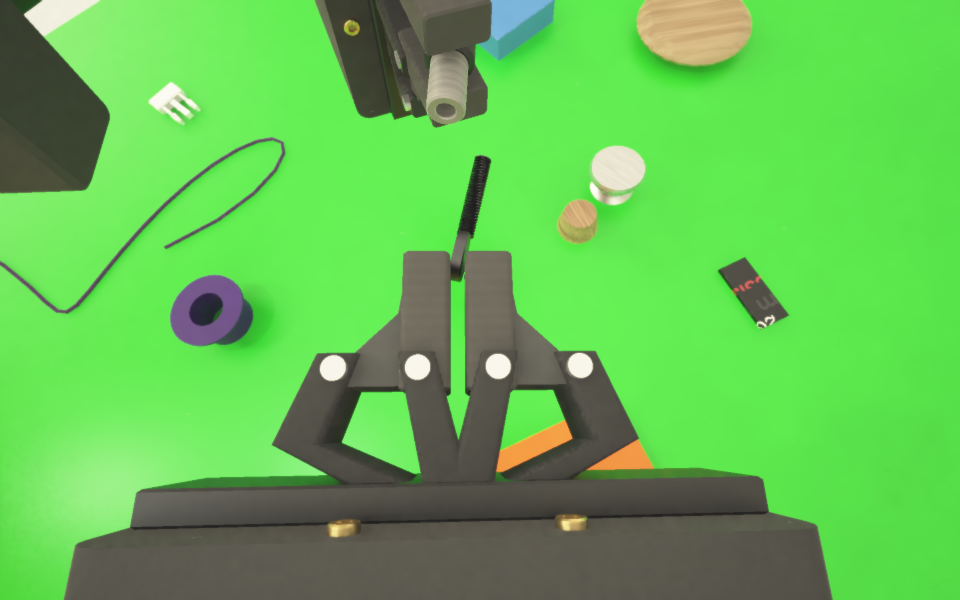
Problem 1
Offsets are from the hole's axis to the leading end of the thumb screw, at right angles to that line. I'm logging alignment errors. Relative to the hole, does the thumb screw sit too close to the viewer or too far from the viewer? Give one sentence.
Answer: It sits too far from the viewer.

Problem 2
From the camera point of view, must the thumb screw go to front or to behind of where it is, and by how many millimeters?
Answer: To front, 0.9 mm

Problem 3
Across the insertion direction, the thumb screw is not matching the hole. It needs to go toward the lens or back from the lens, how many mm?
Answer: Toward the lens, 0.9 mm.

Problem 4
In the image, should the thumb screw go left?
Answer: Yes

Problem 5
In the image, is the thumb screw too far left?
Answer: No

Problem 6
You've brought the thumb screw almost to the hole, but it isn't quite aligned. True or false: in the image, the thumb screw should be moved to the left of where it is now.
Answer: True

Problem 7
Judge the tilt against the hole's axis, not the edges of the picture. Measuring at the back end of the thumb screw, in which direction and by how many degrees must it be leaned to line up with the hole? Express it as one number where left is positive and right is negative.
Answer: -10°

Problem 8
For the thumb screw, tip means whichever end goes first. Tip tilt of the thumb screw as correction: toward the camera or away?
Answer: As correction, the tip should be tilted 12° away from the camera.

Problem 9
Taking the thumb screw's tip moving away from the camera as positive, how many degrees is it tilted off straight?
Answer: -12°

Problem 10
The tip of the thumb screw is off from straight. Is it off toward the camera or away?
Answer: toward
